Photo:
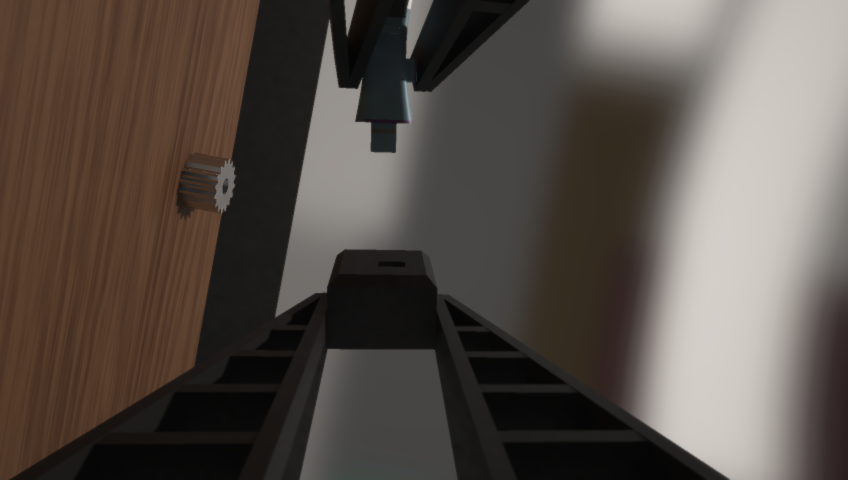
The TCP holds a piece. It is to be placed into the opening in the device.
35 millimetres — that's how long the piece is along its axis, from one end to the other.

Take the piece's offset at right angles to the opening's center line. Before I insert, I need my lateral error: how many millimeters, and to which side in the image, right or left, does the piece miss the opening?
2.3 mm, left
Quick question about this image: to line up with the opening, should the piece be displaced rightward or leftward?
It should be displaced rightward.
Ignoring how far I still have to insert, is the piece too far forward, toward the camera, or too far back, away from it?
It's too far back.
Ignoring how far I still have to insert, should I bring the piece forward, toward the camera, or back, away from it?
I should bring it forward.
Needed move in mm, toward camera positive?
1.5 mm
